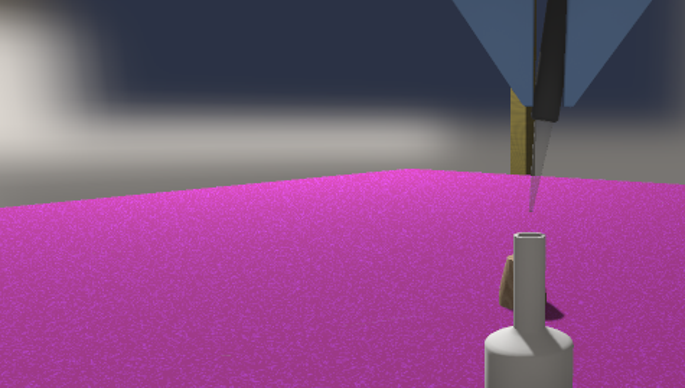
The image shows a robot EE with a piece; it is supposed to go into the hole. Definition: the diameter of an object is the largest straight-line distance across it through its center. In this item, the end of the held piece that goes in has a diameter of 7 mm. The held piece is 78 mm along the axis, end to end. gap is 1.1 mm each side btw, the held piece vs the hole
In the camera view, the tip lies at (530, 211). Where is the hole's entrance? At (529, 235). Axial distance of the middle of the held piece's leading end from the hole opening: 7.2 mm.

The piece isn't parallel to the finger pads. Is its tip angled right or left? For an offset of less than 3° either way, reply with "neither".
Left
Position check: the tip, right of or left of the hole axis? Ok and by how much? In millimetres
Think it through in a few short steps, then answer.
Tip at (530, 211), hole at (529, 235)
Gap along the axis ≈ 7.2 mm
Pushed straight in, it lands at (530, 230)
Its miss has a component of 0.7 px right
Scale that way ≈ 2.67 px/mm
Offset = 0.7 / 2.67 = 0.3 mm
Answer: Right, 0.3 mm
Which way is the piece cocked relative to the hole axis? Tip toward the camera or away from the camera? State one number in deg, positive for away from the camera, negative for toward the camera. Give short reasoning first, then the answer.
If it were straight, the piece would be seen about 81° from end-on
It's seen about 84° from end-on
Its tail end leans 84 - 81 = 3° away from the camera, so its tip points toward the camera
Answer: -3
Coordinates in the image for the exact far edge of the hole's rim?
(529, 232)
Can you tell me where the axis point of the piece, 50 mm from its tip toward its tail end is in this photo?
(550, 77)
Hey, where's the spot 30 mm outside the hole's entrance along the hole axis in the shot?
(530, 152)
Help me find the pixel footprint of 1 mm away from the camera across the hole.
0.5
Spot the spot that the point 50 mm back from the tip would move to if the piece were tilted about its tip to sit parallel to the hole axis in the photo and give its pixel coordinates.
(531, 75)
